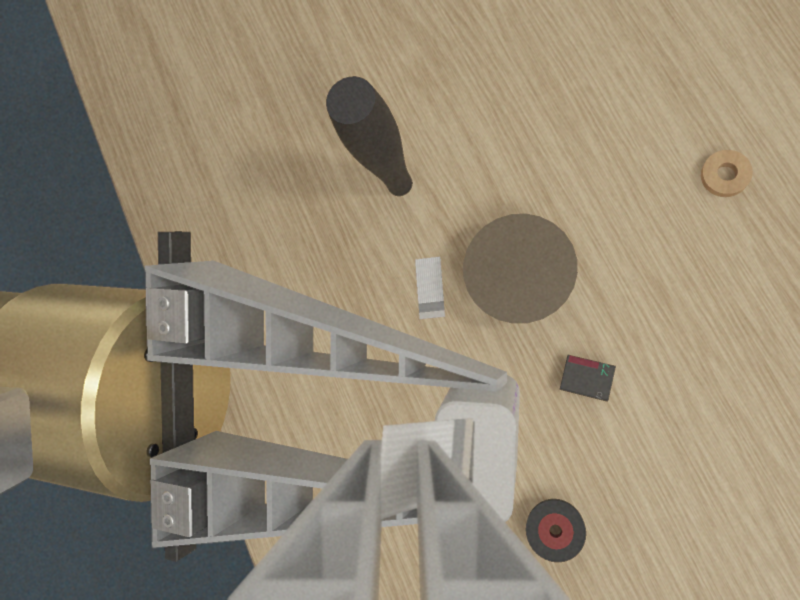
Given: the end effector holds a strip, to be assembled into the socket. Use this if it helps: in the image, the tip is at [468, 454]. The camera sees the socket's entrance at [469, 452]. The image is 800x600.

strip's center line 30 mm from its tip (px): [405, 467]
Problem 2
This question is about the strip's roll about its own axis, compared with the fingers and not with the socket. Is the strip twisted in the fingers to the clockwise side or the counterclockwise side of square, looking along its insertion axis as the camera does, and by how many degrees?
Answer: the clockwise side, 5 degrees
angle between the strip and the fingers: 35°
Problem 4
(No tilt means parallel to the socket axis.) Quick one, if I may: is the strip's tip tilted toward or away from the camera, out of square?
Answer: Away
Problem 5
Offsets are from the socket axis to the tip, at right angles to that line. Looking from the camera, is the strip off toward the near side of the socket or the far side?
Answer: Near side
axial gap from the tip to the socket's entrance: 30.4 mm
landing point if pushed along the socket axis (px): [479, 417]
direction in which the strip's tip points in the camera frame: [0.47, 0.11, 0.87]
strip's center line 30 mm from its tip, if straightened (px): [451, 508]
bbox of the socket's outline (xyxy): [464, 421, 473, 483]
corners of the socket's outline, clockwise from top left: [466, 421], [473, 421], [472, 483], [464, 482]
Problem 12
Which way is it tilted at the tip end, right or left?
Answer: right
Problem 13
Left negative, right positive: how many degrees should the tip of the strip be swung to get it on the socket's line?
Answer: -20°
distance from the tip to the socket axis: 10.1 mm
